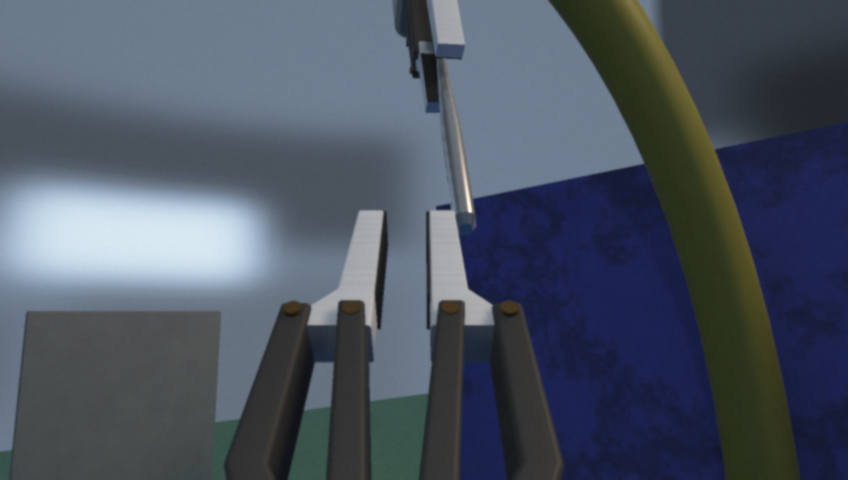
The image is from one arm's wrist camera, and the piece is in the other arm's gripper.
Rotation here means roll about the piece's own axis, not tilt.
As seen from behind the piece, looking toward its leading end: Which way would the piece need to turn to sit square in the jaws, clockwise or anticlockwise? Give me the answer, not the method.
anticlockwise
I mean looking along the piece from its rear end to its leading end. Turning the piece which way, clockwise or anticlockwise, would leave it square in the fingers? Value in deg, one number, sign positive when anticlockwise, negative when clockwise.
+14
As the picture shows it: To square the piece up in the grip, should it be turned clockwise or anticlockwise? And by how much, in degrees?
clockwise, 14°
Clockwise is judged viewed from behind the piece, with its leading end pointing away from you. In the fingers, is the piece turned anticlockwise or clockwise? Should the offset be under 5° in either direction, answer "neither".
clockwise
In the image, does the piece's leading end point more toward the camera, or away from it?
toward
